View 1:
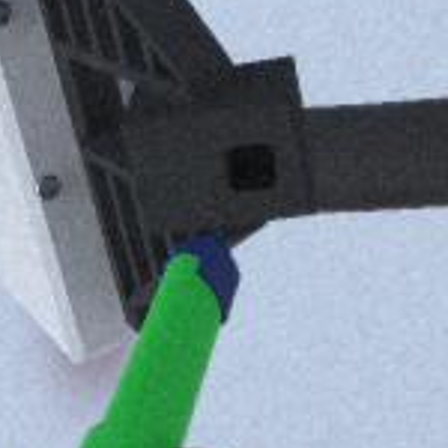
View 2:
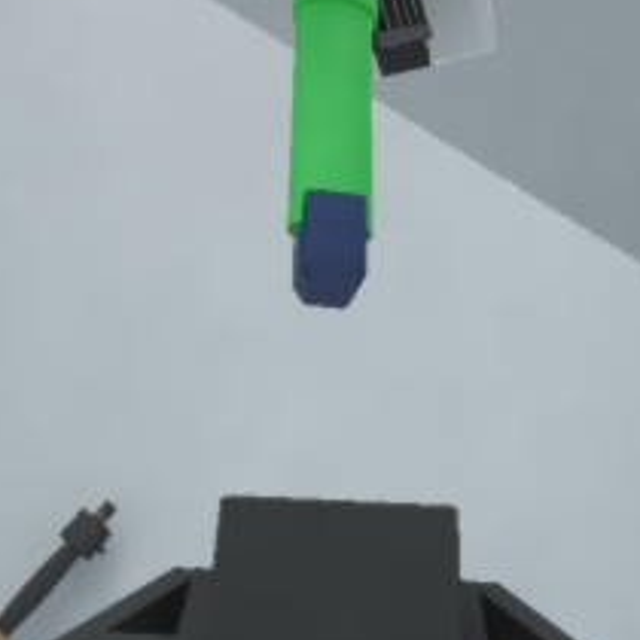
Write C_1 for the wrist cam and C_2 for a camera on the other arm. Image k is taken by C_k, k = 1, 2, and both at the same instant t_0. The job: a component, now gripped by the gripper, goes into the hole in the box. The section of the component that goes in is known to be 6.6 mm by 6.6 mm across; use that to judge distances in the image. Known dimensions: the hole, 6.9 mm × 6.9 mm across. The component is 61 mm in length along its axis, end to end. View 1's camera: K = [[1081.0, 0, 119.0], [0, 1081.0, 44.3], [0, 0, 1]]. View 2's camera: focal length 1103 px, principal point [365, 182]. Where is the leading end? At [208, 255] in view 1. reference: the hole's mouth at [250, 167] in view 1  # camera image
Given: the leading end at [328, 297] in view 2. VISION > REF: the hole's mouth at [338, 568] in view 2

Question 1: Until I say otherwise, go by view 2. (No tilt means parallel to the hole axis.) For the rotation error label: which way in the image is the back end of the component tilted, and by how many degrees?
Left, 2.3°

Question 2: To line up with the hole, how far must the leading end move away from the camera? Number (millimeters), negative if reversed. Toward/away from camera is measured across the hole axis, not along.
3

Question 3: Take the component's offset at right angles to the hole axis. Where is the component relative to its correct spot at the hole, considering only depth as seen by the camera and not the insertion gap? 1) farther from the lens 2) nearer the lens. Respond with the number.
2

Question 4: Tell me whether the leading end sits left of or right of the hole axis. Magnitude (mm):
2 mm left

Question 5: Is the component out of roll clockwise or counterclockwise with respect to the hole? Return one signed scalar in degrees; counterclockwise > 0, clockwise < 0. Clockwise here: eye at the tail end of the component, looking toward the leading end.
12.8

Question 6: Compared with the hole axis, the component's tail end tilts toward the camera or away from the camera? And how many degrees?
5.9 deg toward
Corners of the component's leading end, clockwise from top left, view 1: [181, 243], [219, 232], [236, 268], [198, 278]
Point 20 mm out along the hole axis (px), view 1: [243, 245]
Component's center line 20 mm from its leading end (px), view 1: [170, 360]
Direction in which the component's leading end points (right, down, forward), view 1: [0.26, -0.33, 0.91]
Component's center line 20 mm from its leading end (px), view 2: [331, 127]
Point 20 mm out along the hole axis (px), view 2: [348, 362]
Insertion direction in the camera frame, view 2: [-0.03, 0.79, -0.61]
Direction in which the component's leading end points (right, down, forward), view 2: [0.00, 0.85, -0.52]
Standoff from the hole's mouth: 25 mm
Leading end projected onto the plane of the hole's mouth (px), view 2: [312, 554]
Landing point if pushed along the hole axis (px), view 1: [223, 156]

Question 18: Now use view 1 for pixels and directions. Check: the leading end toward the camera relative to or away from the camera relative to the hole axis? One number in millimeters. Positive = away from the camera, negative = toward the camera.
-1

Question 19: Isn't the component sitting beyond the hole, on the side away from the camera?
No
